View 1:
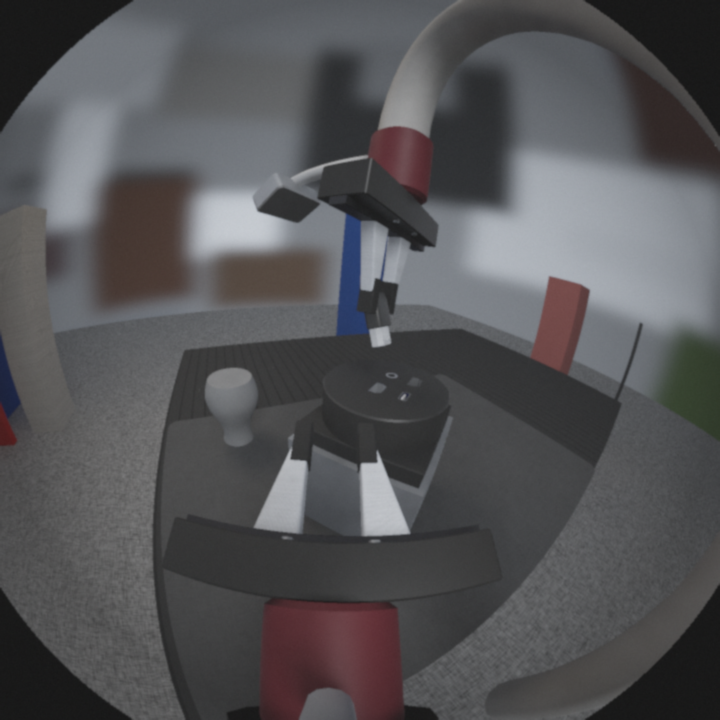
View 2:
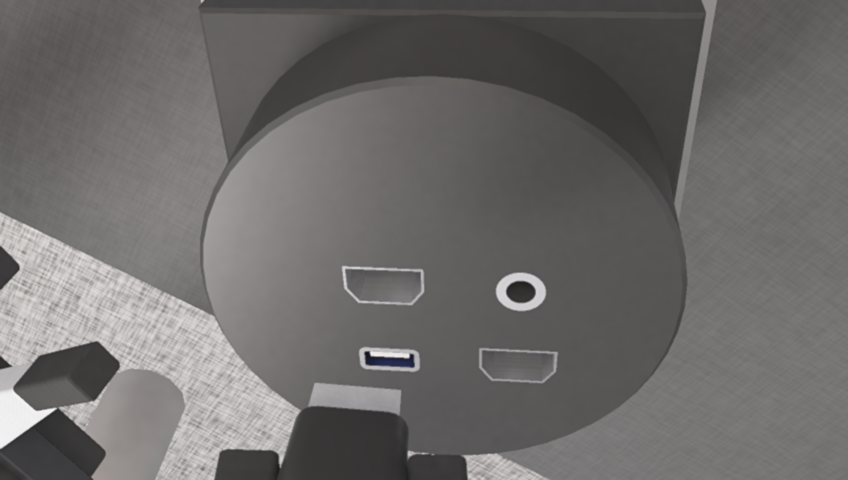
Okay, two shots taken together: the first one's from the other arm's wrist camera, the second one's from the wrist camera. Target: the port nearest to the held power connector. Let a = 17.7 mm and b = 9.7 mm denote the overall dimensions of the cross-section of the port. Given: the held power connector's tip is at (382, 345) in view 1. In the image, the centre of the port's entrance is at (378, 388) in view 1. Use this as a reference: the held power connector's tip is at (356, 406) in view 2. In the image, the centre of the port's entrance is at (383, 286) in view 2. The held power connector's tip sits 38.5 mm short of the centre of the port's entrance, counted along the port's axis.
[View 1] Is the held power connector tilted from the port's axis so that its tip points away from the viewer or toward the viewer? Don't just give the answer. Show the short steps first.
If it were straight, the held power connector would be seen about 72° from end-on
It's seen about 86° from end-on
Its back end leans 86 - 72 = 14° away from the viewer, so its tip points toward the viewer
Final answer: Toward
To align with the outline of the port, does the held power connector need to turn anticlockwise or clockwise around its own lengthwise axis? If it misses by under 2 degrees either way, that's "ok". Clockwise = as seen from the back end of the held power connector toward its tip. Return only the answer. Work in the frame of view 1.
Anticlockwise
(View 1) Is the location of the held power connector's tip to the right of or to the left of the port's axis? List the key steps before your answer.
Tip at (382, 345), port at (378, 388)
Gap along the axis ≈ 38.5 mm
Pushed straight in, it lands at (377, 387)
Its miss has a component of 1.2 px to the left
Scale that way ≈ 1.18 px/mm
Offset = 1.2 / 1.18 = 1.0 mm
Final answer: Left
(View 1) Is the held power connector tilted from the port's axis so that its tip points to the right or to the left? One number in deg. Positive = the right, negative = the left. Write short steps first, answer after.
Tip at (382, 345)
20 mm back along its center line: (378, 320)
If it were straight, that would be at (385, 320)
The difference has a component of 7.6 px to the left
At about 1.28 px/mm, that's 7.6 / 1.28 = 5.9 mm
Its back end leans asin(5.9 / 20) = 17° that way, so its tip points to the right
Final answer: 17
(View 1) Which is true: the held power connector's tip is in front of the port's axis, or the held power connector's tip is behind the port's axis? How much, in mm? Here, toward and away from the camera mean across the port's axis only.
Behind, 0.4 mm
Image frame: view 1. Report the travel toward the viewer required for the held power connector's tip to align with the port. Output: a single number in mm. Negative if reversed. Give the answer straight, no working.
0.4
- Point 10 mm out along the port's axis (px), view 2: (377, 314)
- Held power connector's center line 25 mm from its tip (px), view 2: (345, 473)
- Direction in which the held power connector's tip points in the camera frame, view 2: [0.00, -0.28, 0.96]
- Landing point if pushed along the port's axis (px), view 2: (383, 282)
